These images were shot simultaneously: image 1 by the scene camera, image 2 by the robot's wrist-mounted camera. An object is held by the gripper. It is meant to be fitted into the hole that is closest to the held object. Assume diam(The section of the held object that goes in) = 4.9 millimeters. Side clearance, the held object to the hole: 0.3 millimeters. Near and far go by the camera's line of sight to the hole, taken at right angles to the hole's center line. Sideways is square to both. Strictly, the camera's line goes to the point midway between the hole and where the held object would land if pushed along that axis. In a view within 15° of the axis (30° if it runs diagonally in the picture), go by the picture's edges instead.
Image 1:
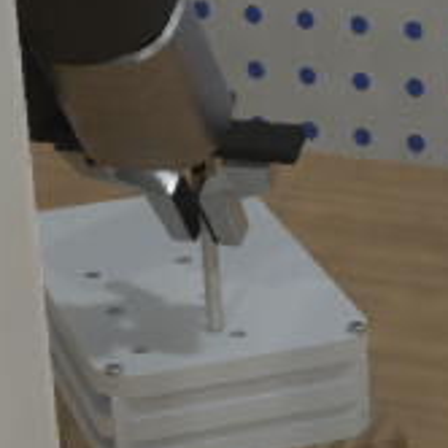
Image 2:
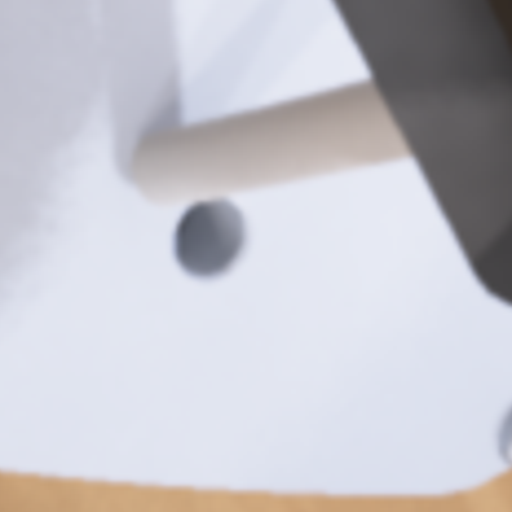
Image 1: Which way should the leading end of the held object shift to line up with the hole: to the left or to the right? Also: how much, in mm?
6.7 mm right
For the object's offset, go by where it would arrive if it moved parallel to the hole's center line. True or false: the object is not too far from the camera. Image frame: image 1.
False
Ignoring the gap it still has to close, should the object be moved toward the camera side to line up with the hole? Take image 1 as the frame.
Yes
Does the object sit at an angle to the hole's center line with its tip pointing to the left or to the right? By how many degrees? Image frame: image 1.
1° right
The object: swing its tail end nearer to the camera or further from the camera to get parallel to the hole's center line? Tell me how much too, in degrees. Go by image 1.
22° nearer
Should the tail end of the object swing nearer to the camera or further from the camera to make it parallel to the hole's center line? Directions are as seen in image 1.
nearer
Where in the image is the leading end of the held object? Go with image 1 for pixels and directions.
[215, 328]
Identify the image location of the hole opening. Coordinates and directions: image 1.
[237, 333]
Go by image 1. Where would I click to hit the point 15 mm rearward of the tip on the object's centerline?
[211, 280]
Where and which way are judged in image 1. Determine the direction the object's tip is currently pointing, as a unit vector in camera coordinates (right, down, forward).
[0.08, 1.00, 0.03]
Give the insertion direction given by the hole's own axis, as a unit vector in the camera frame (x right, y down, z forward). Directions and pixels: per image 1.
[0.03, 0.91, 0.40]
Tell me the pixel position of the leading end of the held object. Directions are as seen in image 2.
[162, 169]
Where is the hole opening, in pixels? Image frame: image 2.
[213, 237]
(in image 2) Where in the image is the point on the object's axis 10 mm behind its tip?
[274, 145]
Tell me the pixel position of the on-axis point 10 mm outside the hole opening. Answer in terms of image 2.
[304, 277]
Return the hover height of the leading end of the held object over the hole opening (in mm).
1.1
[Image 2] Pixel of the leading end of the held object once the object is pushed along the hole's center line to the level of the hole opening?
[153, 166]
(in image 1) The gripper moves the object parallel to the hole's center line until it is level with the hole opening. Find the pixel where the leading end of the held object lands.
[215, 331]
